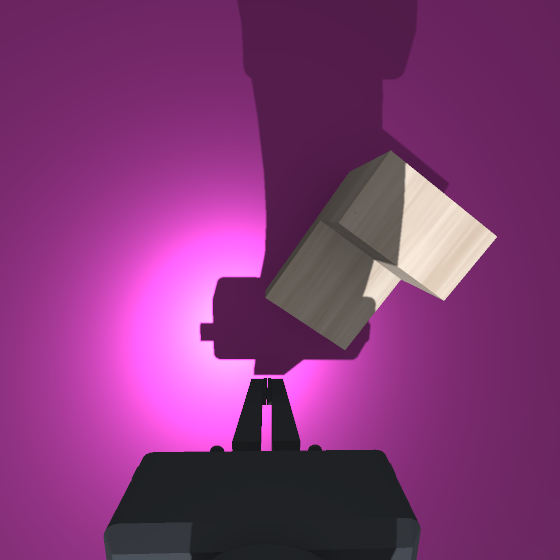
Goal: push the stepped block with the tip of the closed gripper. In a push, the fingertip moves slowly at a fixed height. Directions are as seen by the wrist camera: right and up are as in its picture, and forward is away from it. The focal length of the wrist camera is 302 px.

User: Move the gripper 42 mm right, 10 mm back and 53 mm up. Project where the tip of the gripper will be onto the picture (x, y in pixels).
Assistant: [343, 290]

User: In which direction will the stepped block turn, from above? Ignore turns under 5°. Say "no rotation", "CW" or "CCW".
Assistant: CCW
